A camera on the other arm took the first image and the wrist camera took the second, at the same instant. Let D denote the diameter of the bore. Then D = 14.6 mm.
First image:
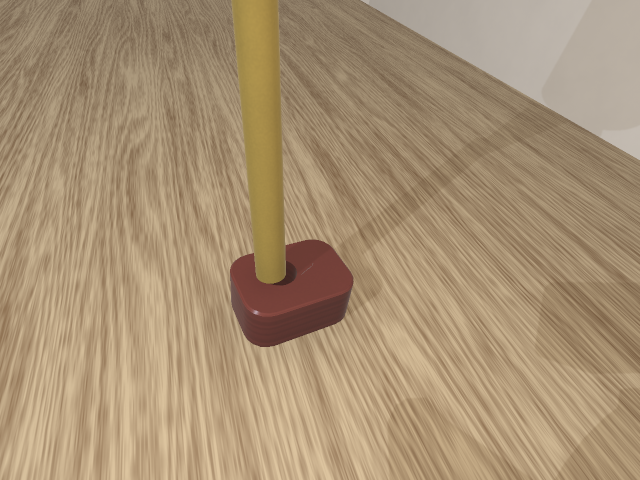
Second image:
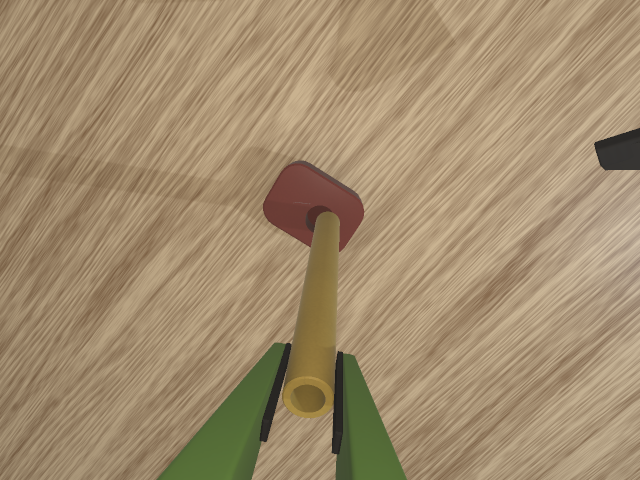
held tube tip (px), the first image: (271, 273)
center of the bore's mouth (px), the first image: (278, 272)
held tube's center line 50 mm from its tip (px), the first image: (264, 155)
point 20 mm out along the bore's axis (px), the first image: (281, 234)
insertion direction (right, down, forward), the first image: [-0.12, 0.75, 0.65]
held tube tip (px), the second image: (327, 223)
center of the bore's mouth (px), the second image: (319, 220)
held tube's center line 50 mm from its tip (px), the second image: (323, 265)
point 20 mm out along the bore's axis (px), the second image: (318, 229)
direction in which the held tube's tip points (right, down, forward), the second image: [0.06, -0.36, 0.93]
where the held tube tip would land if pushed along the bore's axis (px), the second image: (327, 222)
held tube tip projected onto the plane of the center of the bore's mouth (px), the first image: (270, 276)
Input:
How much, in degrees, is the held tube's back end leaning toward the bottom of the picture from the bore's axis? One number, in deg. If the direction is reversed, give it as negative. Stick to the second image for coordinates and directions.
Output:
6
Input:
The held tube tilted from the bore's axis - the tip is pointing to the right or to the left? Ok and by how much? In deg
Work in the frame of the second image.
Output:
right, 1 deg
